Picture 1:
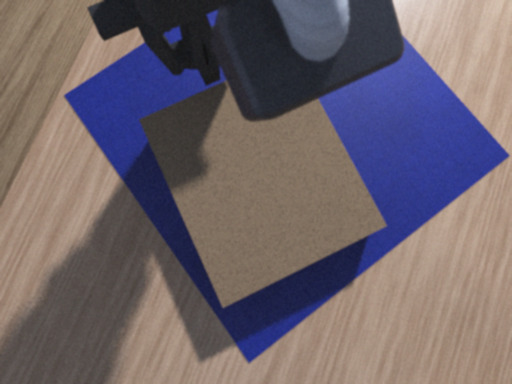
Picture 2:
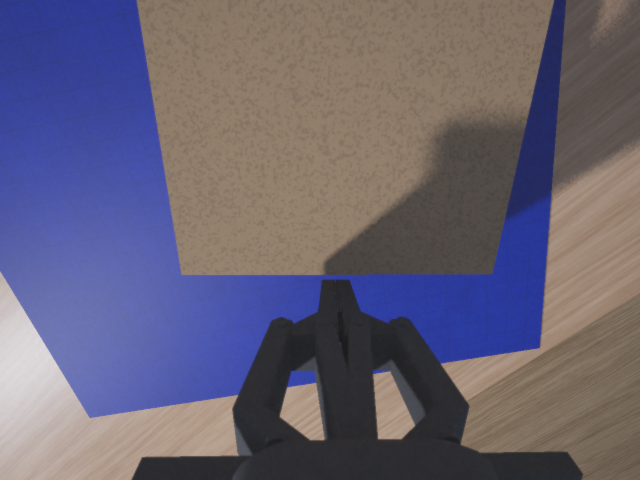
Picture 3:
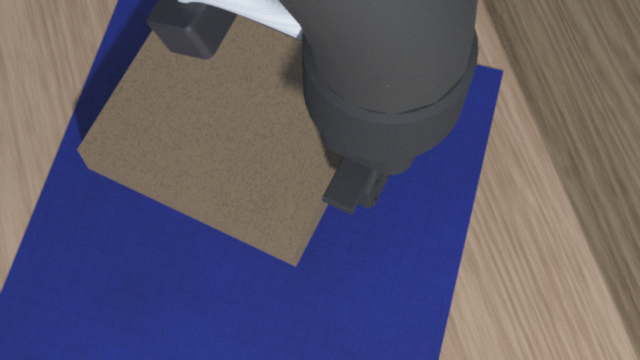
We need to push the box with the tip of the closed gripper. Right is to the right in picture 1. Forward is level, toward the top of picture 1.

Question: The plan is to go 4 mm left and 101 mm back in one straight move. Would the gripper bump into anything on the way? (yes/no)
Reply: yes
